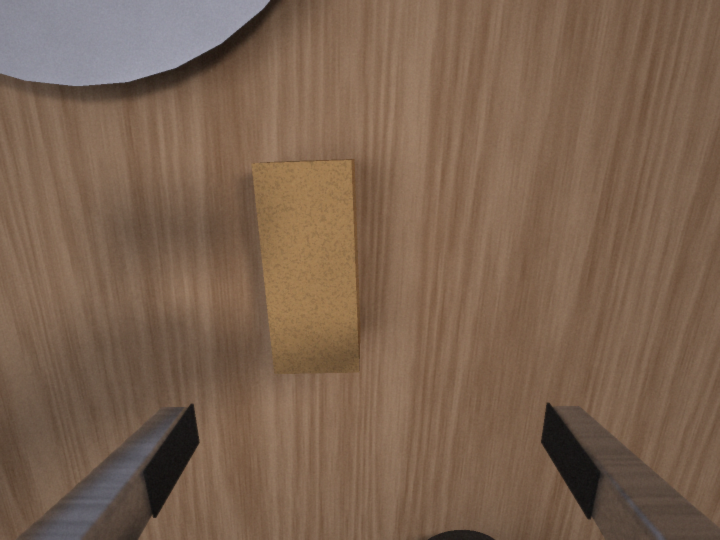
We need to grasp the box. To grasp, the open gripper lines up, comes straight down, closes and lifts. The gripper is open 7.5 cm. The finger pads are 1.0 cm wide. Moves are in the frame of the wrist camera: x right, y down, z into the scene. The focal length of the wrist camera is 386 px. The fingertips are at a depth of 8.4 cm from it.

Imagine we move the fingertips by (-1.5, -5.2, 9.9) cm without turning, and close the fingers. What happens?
It's held firmly, and lifts cleanly.

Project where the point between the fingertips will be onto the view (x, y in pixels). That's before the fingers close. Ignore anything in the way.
(333, 229)
